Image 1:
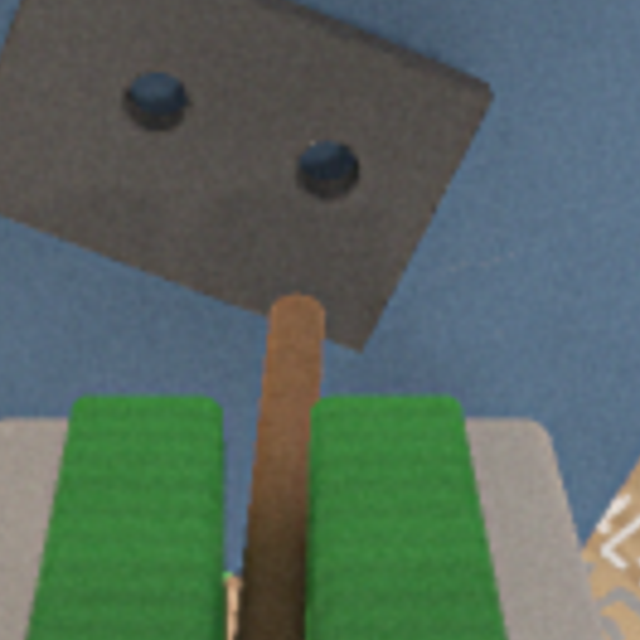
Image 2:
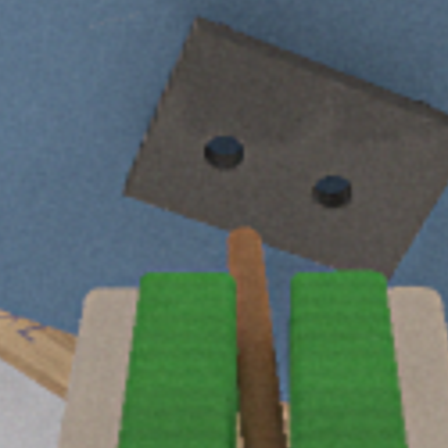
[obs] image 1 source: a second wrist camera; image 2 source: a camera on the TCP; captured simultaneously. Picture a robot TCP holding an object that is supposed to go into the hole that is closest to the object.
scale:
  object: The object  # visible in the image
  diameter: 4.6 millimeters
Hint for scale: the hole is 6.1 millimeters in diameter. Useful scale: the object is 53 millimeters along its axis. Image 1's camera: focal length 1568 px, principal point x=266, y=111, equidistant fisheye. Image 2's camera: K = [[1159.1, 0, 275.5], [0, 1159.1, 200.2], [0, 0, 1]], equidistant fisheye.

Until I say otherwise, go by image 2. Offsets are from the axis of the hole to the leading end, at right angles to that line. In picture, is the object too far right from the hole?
Yes
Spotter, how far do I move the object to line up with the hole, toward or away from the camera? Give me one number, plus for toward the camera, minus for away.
-2.2 mm
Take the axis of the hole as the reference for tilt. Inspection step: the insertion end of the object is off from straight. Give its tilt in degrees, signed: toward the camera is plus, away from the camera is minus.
-6.0°
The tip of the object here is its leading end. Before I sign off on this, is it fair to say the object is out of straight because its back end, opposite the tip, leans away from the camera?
No
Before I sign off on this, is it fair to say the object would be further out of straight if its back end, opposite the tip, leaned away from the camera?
No
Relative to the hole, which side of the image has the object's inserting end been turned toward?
Left
